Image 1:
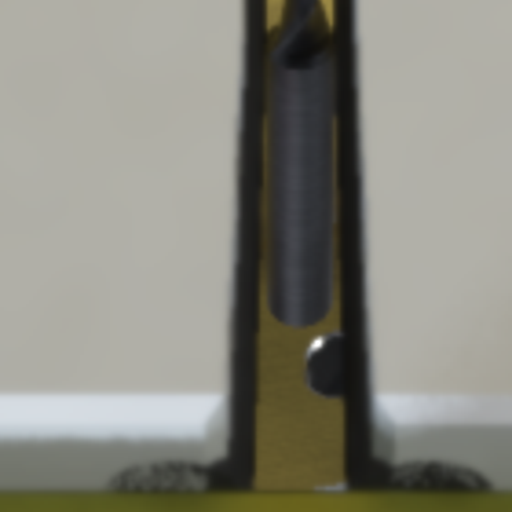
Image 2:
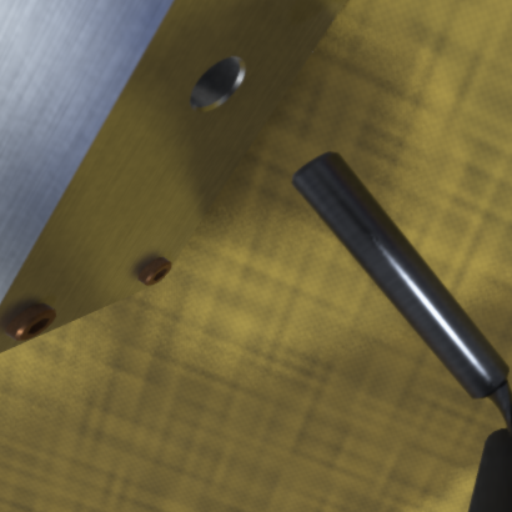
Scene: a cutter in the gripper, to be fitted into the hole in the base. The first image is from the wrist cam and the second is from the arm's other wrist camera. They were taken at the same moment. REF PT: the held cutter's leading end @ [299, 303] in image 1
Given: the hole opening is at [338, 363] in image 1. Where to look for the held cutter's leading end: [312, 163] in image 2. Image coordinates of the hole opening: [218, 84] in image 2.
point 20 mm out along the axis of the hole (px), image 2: [353, 189]
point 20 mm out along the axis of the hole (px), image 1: [289, 251]
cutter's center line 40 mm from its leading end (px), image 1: [299, 21]
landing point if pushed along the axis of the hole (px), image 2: [206, 81]
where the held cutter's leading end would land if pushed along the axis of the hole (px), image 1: [335, 385]
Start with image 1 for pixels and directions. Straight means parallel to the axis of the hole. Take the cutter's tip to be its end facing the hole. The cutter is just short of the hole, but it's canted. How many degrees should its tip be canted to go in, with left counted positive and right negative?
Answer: -15.0°
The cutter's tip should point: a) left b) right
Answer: b
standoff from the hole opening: 15 mm
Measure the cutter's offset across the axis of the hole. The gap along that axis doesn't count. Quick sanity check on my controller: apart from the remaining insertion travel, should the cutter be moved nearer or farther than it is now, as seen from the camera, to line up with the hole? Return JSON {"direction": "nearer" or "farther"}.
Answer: {"direction": "farther"}
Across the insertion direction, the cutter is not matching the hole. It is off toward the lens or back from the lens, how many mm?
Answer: Toward the lens, 2 mm.
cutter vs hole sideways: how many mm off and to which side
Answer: 1 mm, left
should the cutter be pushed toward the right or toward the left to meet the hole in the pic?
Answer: toward the right
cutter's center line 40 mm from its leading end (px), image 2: [501, 395]
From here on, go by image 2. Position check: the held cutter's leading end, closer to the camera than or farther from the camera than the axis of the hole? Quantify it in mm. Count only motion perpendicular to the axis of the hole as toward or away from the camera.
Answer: closer, 3 mm
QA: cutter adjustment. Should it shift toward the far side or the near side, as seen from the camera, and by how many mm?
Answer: Far side, 3 mm
